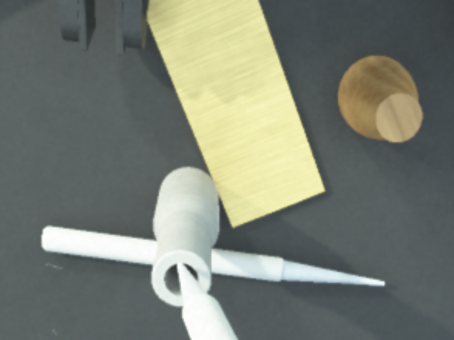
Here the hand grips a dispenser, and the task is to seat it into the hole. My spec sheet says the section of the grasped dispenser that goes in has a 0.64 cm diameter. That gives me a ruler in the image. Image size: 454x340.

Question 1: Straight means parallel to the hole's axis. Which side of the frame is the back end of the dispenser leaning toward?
Right
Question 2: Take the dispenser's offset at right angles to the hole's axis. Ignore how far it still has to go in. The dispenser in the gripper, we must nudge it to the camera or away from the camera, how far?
Away from the camera, 4.6 mm.
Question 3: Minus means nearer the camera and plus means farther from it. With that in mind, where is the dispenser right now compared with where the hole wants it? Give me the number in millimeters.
-4.6 mm
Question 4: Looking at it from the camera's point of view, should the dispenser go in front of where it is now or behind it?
behind
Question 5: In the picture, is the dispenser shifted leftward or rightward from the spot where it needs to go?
It's shifted leftward.
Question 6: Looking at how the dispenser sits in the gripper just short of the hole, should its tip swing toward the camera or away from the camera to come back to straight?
Its tip should swing 4° toward the camera.
